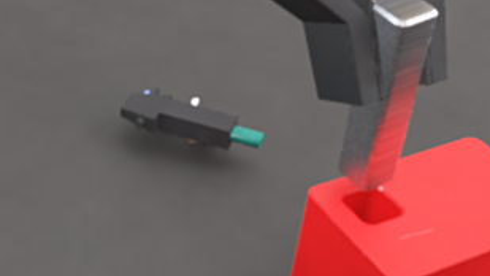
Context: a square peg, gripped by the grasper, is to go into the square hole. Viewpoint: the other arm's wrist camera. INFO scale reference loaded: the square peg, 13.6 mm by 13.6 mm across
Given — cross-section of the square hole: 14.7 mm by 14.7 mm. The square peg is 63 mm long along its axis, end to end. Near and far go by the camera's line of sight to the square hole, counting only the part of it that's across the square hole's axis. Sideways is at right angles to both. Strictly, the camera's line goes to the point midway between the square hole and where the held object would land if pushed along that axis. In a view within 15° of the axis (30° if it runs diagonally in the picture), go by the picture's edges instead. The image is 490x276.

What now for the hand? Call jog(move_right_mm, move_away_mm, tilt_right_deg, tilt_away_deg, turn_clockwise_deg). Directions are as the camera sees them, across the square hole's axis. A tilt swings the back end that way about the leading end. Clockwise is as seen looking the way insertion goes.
jog(4.2, -7.9, 1, 6, 2)
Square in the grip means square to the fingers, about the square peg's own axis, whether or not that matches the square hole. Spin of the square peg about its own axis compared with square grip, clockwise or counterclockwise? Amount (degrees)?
0 deg
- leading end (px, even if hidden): (365, 174)
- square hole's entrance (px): (372, 204)
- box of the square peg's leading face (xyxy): [338, 156, 393, 192]
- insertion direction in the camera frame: [-0.02, 0.80, 0.60]
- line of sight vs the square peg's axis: 47 deg
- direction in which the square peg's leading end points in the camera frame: [0.04, 0.75, 0.66]
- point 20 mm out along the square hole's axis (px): (385, 153)
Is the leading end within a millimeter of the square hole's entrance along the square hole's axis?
no
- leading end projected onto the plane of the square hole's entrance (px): (362, 185)
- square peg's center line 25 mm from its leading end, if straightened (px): (382, 109)
